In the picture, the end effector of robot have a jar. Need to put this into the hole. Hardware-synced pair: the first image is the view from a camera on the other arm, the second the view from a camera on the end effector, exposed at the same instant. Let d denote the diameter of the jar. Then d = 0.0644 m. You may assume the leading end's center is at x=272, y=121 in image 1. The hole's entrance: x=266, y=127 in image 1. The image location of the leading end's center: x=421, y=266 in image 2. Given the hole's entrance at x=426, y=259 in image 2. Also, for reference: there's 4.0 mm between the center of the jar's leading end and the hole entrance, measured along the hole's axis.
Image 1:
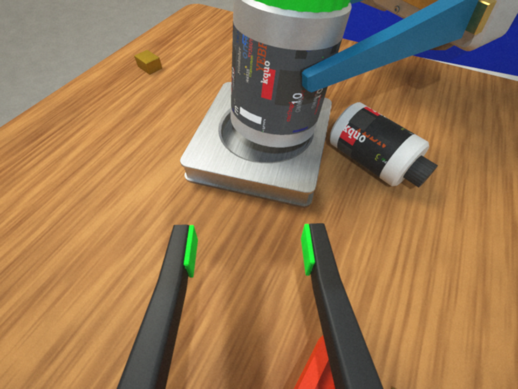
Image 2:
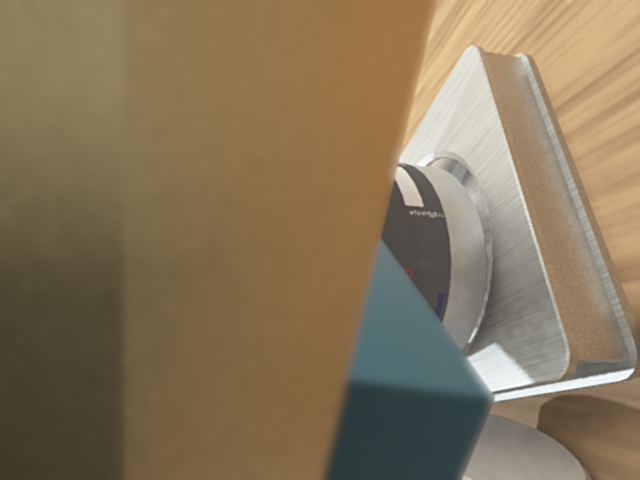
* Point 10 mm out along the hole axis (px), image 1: x=266, y=117
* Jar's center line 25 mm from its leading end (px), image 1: x=277, y=91
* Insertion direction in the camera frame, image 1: [-0.01, 0.58, 0.81]
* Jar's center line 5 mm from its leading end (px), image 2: x=408, y=266
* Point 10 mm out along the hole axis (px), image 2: x=398, y=257
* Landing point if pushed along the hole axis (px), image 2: x=432, y=267
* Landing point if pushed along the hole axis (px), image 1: x=272, y=125

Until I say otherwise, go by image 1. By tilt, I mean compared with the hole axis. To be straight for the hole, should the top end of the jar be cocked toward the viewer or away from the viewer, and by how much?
Toward the viewer, 5°

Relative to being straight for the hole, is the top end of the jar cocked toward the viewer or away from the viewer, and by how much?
Away from the viewer, 5°

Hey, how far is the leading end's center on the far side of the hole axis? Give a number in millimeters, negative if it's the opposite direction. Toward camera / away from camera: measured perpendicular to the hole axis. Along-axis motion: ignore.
2.6

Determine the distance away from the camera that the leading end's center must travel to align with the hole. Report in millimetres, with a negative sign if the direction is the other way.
-2.6

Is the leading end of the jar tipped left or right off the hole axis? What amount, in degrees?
5° left

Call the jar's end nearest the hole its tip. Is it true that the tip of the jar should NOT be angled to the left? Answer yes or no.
yes

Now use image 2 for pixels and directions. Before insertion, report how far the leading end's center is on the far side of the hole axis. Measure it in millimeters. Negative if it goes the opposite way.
-5.1

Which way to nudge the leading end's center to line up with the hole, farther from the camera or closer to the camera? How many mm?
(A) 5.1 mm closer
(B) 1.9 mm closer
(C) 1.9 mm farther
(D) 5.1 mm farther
D
